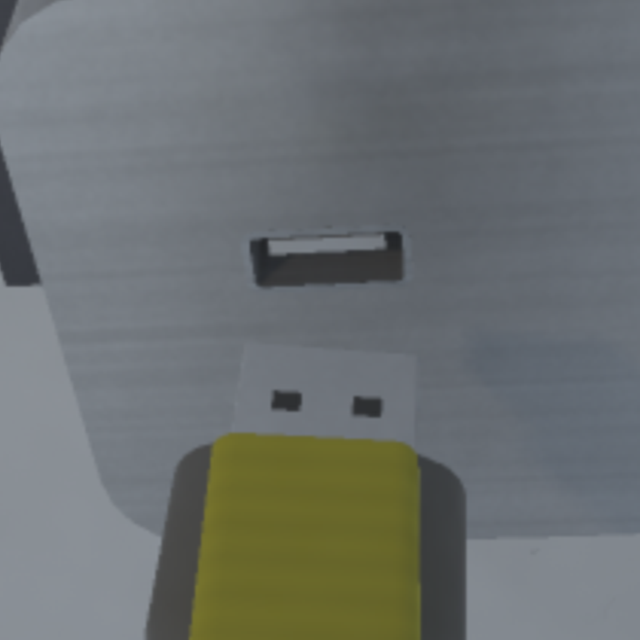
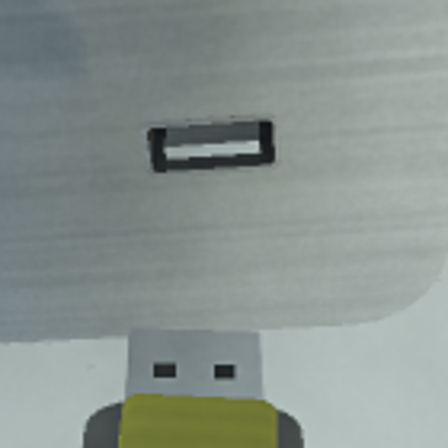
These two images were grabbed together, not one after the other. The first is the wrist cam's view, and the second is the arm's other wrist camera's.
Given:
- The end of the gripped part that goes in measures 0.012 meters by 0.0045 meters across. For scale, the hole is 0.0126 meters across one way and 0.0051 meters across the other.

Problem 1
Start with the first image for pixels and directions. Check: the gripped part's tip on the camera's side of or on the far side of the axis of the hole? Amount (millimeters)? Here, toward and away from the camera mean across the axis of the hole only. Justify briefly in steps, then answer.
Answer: The first image: tip at [330, 371], hole at [327, 259]
The second image: tip at [194, 346], hole at [211, 146]
Let g be the gap along the axis, d the offset away from the first image's camera, and s the offset to the right in the first image
s ≈ 0.7 mm
In the first image it looks 7.5 mm out along the axis: 0.61 g + 0.79 d = 7.5
In the second image it looks 17.7 mm out along the axis: 0.53 g - 0.85 d - 0.01 s = 17.7
Solving: g = 21.7 mm, d = -7.3 mm
Answer: 7.3 mm to the camera's side
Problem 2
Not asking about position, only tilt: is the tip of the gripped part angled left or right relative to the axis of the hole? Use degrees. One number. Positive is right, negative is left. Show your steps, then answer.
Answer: Tip at [330, 371]
10 mm back along its center line: [321, 475]
If it were straight, that would be at [325, 475]
The difference has a component of 4.0 px left
At about 15.48 px/mm, that's 4.0 / 15.48 = 0.3 mm
Its rear end leans asin(0.3 / 10) = 2° that way, so its tip points right
Answer: 2
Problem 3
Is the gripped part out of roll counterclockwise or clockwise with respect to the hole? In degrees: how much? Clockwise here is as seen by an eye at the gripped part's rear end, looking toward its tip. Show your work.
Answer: Across its tip, its midline runs from [244, 364] to [417, 377]
Matched to the hole, that would run from [245, 373] to [417, 368]
So it's rolled about 8° clockwise
Answer: 8° clockwise
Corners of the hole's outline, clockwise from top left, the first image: [248, 238], [401, 230], [404, 280], [256, 287]
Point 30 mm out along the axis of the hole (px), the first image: [310, 530]
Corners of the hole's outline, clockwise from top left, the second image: [146, 128], [273, 119], [275, 164], [152, 172]
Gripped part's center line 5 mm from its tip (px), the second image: [193, 384]
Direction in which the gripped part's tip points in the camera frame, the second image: [0.01, -0.76, 0.65]
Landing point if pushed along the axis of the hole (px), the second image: [201, 207]
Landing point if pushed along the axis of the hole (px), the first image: [341, 185]
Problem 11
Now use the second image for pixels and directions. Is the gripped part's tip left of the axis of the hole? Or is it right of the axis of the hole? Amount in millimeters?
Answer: 0.8 mm left
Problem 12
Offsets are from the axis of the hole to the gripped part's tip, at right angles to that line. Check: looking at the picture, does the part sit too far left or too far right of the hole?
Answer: Too far left
